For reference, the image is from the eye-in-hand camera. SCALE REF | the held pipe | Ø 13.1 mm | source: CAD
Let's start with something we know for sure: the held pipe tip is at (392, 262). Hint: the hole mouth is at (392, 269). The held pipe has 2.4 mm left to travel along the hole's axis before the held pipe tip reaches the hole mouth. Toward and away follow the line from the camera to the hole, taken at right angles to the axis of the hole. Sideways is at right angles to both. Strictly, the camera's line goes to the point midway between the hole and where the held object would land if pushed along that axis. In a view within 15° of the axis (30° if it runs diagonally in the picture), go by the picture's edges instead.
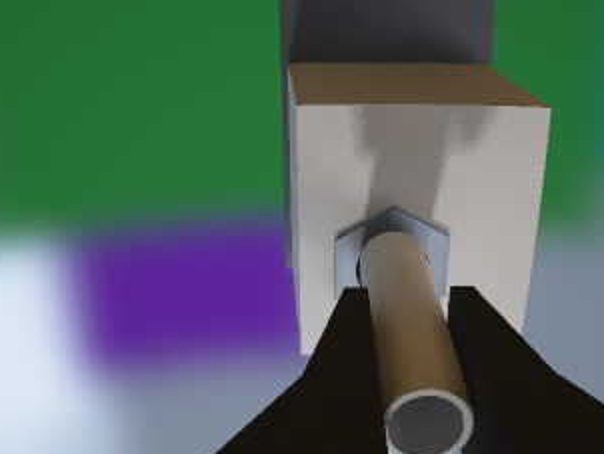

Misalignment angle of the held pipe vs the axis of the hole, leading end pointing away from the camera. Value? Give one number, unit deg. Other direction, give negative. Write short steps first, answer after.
Leading end at (392, 262)
50 mm back along its center line: (423, 415)
If it were straight, that would be at (451, 422)
The difference has a component of 15.6 px closer to the camera
At about 5.58 px/mm, that's 15.6 / 5.58 = 2.8 mm
Its tail end leans asin(2.8 / 50) = 3° that way, so its leading end points farther from the camera
=> 3

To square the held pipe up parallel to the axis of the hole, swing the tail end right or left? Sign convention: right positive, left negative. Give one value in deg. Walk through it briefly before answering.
Leading end at (392, 262)
50 mm back along its center line: (423, 415)
If it were straight, that would be at (451, 422)
The difference has a component of 23.5 px left
At about 7.36 px/mm, that's 23.5 / 7.36 = 3.2 mm
Its tail end leans asin(3.2 / 50) = 4° that way, so its leading end points right
=> 4

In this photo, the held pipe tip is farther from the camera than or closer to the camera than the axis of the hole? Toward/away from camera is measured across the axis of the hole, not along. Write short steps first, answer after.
Leading end at (392, 262), hole at (392, 269)
Gap along the axis ≈ 2.4 mm
Pushed straight in, it lands at (391, 257)
Its miss has a component of 11.9 px closer to the camera
Scale that way ≈ 4.46 px/mm
Offset = 11.9 / 4.46 = 2.7 mm
=> closer
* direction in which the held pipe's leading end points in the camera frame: [0.02, -0.49, 0.87]
